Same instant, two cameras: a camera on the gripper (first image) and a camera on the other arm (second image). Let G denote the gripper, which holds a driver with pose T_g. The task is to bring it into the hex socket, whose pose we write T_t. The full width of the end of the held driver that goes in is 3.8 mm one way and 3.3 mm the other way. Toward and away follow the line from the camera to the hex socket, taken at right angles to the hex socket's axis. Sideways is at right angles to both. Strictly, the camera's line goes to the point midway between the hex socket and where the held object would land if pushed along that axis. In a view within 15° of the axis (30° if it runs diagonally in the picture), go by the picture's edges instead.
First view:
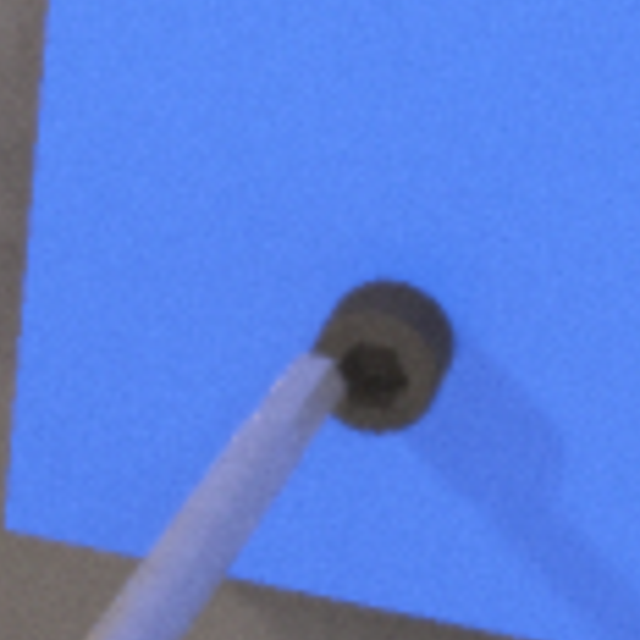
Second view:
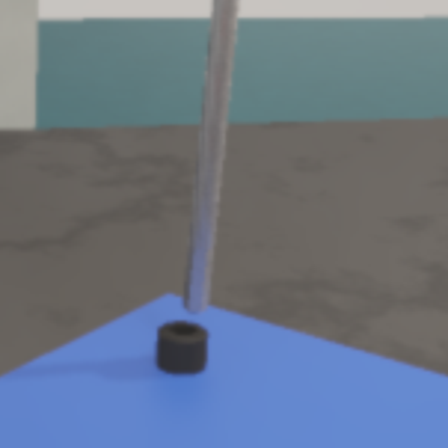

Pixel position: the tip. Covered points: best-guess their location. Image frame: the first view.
(315, 381)
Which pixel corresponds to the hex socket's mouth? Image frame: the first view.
(371, 376)
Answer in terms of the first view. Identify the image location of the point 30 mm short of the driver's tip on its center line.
(167, 592)
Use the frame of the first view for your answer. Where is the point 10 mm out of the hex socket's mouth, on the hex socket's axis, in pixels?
(335, 445)
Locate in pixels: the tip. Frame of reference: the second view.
(194, 309)
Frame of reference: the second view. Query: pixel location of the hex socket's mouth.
(182, 329)
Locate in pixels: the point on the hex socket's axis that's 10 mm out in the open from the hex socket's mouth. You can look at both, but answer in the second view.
(186, 265)
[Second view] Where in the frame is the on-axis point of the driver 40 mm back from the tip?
(221, 45)
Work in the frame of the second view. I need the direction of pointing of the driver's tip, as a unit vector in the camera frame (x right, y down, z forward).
[-0.09, 0.97, 0.21]
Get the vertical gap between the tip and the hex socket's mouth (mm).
2.4 mm
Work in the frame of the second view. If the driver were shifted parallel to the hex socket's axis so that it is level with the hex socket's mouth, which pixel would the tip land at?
(194, 324)
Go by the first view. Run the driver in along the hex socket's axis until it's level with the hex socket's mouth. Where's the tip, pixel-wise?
(323, 365)
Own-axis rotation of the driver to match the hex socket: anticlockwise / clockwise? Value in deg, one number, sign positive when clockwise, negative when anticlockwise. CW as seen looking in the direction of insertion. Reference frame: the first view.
0
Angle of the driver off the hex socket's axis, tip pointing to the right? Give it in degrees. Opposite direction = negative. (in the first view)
2
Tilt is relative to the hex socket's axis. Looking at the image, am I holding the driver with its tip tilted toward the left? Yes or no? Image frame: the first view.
No
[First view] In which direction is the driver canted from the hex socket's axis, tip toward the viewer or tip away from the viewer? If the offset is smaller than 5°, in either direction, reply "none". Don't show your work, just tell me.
none
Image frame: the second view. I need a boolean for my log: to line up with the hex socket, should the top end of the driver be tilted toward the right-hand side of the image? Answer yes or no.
no
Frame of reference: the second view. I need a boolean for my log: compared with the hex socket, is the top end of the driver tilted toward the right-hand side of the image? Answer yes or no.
yes
